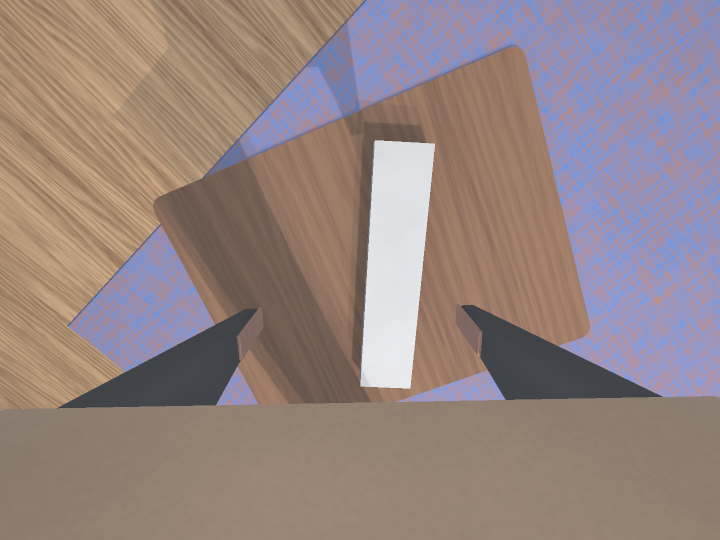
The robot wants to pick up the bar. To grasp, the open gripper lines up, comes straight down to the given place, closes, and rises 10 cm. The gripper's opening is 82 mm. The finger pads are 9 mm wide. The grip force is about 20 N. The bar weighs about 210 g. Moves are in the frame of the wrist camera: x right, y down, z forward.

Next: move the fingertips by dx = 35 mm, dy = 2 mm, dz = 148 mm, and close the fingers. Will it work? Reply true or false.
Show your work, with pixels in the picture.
Open fingertips: [352, 295] and [447, 293]
Their height above the table: 9 mm
Way in: clear.
The fingers overlap it by 17 mm from their tips.
Width at the pads: 43 mm
Once gripped, the pads press on it head-on.
Weight: about 210 g
Center of mass: [392, 271], 21 mm horizontally from the middle of where it's gripped
The pads can hold that.
Answer: true

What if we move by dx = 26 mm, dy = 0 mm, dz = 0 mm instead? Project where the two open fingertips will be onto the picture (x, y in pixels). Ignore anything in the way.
[324, 317] and [517, 313]

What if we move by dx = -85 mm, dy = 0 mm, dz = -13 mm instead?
[33, 322] and [246, 318]

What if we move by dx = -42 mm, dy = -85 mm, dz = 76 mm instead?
[231, 170] and [358, 168]

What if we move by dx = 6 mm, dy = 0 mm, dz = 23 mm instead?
[288, 310] and [454, 307]

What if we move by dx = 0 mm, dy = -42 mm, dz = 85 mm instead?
[298, 238] and [420, 236]

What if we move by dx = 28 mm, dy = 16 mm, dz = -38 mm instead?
[317, 383] and [579, 379]

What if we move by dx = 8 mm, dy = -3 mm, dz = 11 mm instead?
[288, 307] and [466, 304]

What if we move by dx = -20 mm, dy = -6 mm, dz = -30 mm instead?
[179, 311] and [422, 306]
